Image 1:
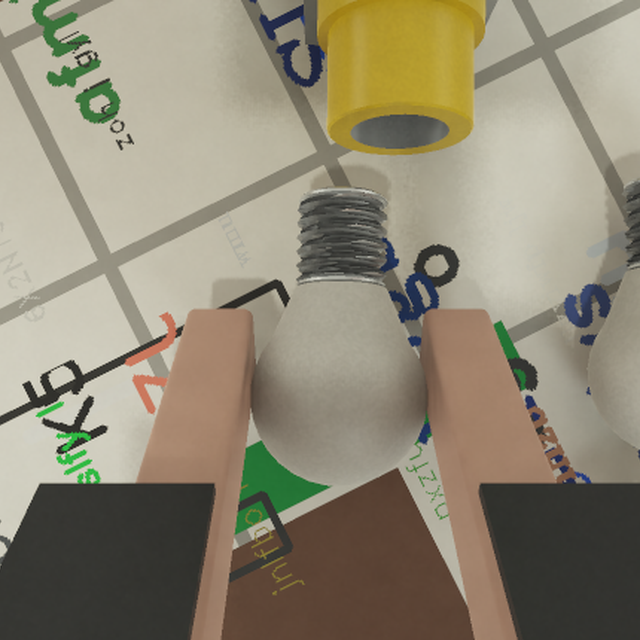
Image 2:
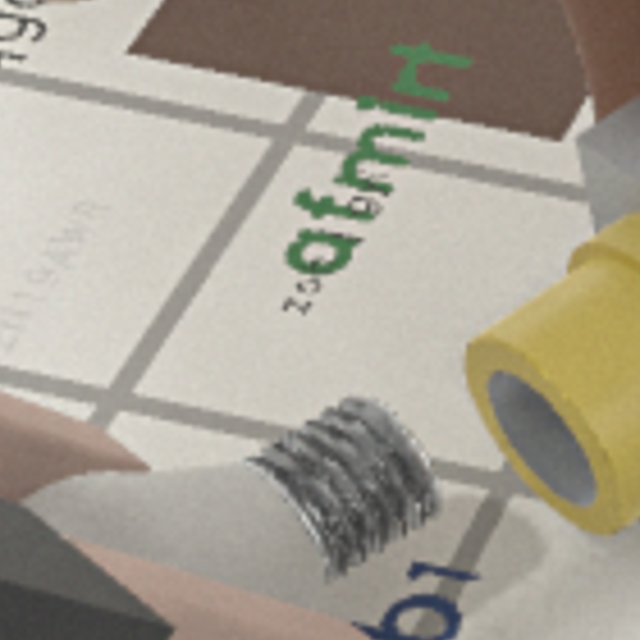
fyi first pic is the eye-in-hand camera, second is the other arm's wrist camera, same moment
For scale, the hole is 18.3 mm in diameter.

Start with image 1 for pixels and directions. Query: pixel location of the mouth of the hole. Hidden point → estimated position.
(399, 132)
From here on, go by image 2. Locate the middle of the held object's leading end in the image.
(398, 454)
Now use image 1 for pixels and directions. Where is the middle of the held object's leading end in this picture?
(343, 199)
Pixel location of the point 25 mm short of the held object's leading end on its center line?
(340, 332)
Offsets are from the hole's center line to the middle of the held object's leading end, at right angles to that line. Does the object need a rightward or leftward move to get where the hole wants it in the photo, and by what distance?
Rightward, 10 mm
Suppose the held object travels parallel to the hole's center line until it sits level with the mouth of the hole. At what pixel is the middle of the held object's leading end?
(343, 132)
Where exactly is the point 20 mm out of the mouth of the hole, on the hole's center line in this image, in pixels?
(398, 239)
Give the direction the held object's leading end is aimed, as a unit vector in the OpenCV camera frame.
[0.02, -1.00, 0.08]
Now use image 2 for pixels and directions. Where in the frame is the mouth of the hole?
(542, 439)
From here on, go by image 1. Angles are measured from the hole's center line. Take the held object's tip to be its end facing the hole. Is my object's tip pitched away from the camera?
Yes.
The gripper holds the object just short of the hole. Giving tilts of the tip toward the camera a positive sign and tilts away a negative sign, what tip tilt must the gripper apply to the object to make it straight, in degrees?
+3°
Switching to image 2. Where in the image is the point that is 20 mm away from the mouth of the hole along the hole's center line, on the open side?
(406, 533)
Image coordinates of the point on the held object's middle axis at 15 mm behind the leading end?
(291, 520)
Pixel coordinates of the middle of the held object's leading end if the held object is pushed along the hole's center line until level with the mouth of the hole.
(482, 396)
